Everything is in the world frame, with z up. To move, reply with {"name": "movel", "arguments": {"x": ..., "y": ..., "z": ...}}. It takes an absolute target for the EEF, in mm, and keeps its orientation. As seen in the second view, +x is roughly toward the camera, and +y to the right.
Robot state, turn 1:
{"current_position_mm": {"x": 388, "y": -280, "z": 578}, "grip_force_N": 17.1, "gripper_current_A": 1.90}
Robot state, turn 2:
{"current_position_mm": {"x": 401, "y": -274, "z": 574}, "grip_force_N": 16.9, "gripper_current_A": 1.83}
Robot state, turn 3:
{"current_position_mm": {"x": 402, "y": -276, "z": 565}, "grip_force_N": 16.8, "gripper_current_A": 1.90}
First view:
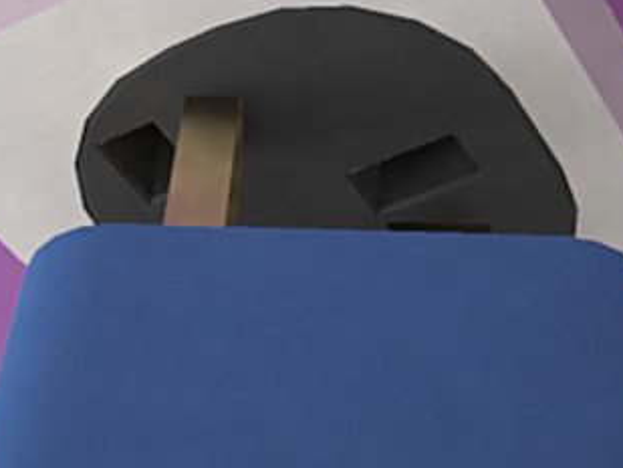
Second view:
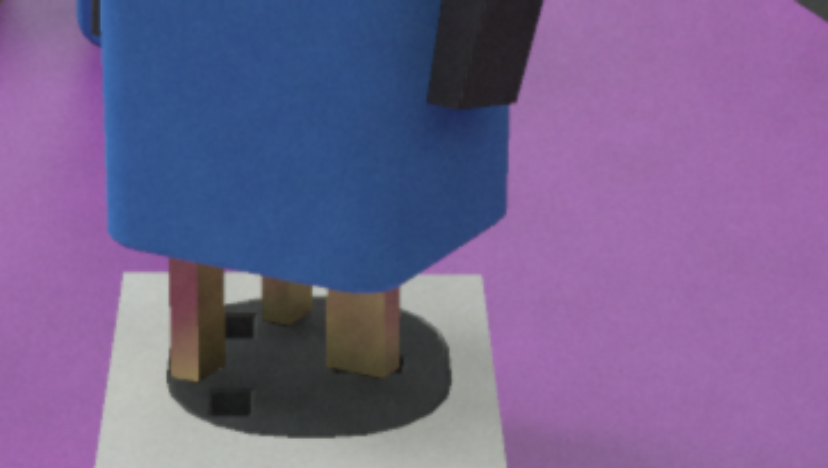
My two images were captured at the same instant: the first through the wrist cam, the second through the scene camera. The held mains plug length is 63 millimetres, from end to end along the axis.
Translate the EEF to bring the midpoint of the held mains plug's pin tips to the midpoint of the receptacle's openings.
{"name": "movel", "arguments": {"x": 400, "y": -276, "z": 564}}
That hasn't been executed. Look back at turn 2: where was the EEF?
{"x": 401, "y": -274, "z": 574}
